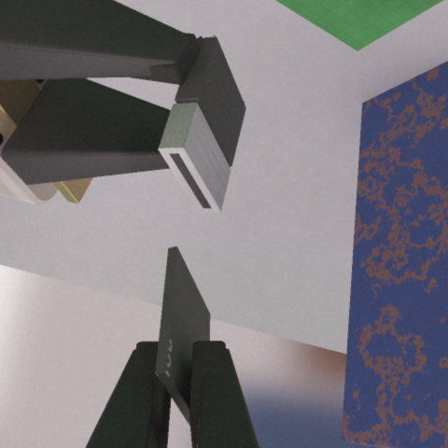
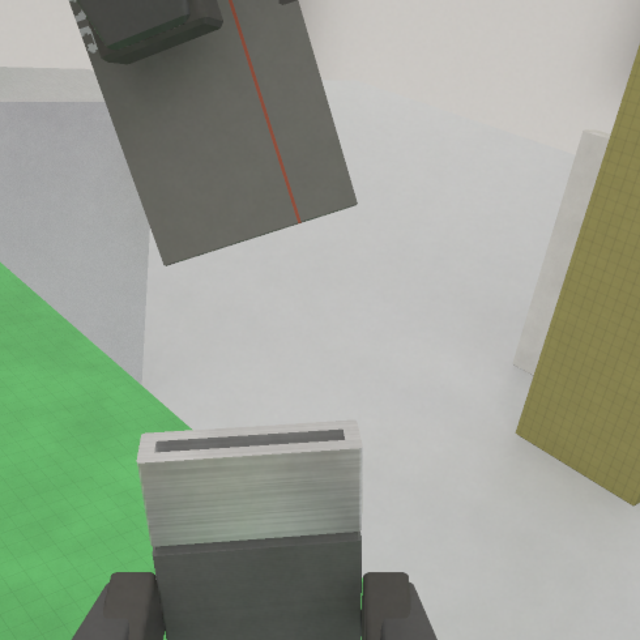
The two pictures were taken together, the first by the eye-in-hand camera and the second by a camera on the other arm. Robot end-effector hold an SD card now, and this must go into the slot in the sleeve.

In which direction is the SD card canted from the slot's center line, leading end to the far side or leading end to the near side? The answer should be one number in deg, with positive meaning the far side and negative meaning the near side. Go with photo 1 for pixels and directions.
21

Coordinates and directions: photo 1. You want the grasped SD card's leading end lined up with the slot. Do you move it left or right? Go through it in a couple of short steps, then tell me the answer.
Leading end at [190, 282], slot at [191, 182]
Gap along the axis ≈ 25.9 mm
Pushed straight in, it lands at [214, 189]
Its miss has a component of 23.4 px right
Scale that way ≈ 3.96 px/mm
Offset = 23.4 / 3.96 = 5.9 mm
Answer: Left

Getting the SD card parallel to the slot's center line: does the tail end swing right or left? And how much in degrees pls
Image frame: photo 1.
8° left

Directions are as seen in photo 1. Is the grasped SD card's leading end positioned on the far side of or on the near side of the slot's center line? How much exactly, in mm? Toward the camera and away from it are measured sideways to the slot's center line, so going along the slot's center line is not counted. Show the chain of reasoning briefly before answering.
Photo 1: leading end at [190, 282], slot at [191, 182]
Photo 2: leading end at [261, 235], slot at [250, 440]
Let g be the gap along the axis, d the offset away from photo 1's camera, and s the offset to the right in photo 1
s ≈ 5.9 mm
In photo 1 it looks 22.2 mm out along the axis: 0.86 g + 0.52 d - 0.01 s = 22.2
In photo 2 it looks 3.1 mm across the axis (right is positive): 0.87 d + 0.49 s = 3.1
Solving: g = 25.7 mm, d = 0.2 mm
Answer: 0.2 mm to the far side

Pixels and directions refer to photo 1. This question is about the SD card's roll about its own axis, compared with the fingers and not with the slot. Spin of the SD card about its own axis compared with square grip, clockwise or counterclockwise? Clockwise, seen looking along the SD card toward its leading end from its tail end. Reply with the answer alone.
Counterclockwise

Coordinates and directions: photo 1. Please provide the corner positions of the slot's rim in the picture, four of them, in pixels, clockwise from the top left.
[168, 153], [178, 153], [212, 208], [203, 208]

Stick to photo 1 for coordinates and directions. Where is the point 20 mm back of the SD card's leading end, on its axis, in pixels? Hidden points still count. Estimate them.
[186, 354]

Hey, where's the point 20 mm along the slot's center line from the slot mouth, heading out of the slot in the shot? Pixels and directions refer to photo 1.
[172, 252]

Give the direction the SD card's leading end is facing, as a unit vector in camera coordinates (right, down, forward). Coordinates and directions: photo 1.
[-0.01, -0.64, 0.76]

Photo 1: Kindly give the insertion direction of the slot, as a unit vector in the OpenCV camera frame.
[0.20, -0.84, 0.50]

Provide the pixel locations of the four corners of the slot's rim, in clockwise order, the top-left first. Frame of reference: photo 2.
[156, 441], [343, 429], [345, 440], [154, 452]

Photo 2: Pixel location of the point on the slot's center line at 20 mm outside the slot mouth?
[239, 299]

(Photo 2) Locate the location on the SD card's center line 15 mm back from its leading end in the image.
[219, 108]

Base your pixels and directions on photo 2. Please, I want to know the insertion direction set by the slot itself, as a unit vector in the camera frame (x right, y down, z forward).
[0.02, 0.86, 0.52]

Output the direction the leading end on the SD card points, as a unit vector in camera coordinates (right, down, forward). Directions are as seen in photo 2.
[0.30, 0.92, 0.25]

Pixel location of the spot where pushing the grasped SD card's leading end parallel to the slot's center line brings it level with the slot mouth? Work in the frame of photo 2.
[272, 417]

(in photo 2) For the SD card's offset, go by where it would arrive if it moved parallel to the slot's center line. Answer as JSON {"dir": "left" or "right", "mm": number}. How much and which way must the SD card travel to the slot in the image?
{"dir": "left", "mm": 3.1}

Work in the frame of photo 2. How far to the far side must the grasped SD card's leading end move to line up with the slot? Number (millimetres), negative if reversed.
-5.1

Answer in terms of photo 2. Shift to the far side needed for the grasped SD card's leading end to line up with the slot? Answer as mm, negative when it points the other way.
-5.1
